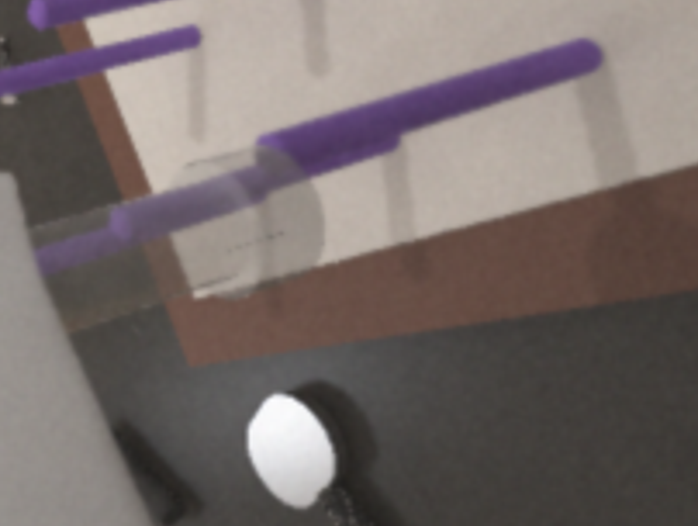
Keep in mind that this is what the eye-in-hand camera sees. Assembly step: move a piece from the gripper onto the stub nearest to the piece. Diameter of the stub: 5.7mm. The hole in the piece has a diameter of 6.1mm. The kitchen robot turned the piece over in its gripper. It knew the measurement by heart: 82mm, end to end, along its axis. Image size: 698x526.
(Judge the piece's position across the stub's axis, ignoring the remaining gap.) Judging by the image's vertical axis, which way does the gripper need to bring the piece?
Up
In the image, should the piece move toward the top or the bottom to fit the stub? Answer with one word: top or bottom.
top
